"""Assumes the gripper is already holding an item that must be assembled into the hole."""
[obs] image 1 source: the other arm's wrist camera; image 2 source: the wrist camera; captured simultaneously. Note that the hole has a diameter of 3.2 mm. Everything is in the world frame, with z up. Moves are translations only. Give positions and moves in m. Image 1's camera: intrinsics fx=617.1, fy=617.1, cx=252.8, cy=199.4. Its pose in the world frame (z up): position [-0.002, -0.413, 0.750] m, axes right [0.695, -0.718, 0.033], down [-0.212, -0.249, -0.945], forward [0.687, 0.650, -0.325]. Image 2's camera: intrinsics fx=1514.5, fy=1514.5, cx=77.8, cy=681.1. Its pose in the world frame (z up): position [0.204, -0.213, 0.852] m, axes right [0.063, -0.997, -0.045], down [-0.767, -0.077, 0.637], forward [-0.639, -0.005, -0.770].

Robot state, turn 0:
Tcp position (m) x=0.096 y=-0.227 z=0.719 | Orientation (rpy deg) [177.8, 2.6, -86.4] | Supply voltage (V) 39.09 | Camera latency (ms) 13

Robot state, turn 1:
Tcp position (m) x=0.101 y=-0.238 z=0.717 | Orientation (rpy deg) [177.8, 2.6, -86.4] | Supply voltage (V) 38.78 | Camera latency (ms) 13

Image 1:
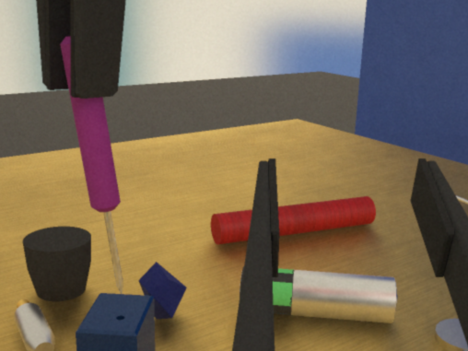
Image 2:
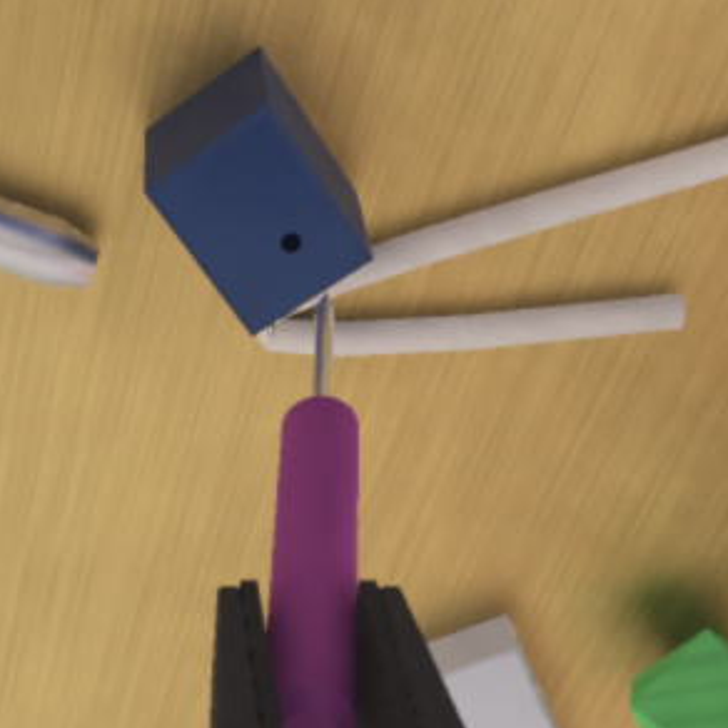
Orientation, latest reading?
[177.8, 2.6, -86.4]

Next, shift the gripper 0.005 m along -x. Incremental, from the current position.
x=-0.005 y=0.000 z=0.000

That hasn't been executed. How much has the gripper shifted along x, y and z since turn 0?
x=0.005 y=-0.011 z=-0.002
